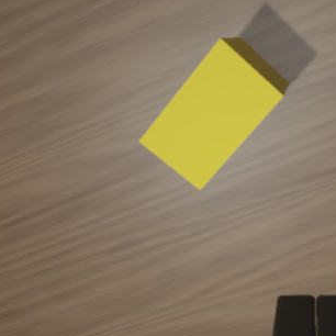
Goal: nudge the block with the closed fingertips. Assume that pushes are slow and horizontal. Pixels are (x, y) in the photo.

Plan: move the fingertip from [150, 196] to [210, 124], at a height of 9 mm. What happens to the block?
It slides along with almost no turn.
